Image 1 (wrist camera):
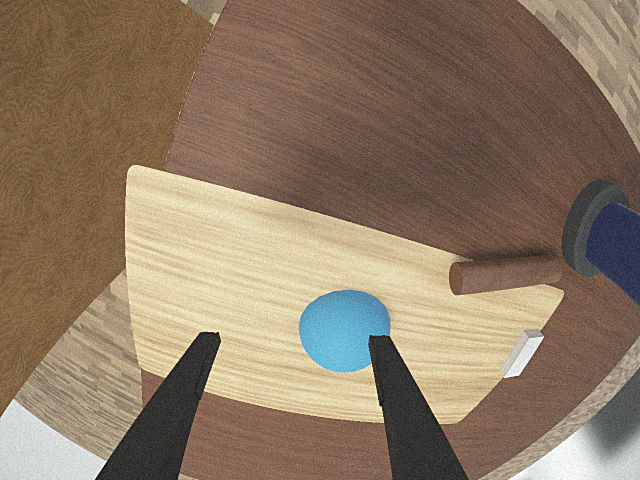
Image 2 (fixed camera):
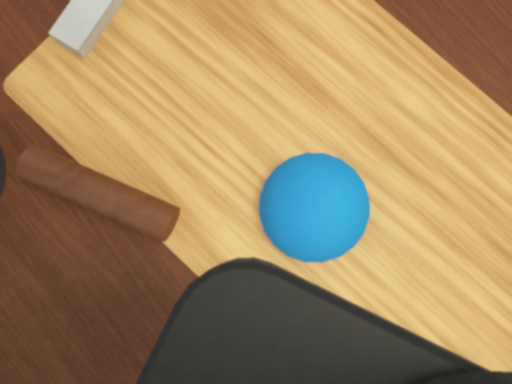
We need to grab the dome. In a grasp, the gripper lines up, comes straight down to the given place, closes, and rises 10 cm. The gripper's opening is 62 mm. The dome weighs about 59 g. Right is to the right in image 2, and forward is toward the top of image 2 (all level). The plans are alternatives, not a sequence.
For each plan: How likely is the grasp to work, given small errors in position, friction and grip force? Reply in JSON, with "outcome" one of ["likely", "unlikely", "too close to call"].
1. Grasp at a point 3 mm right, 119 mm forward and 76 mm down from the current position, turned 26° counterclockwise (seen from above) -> {"outcome": "unlikely"}
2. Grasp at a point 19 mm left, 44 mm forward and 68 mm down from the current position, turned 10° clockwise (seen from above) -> {"outcome": "unlikely"}
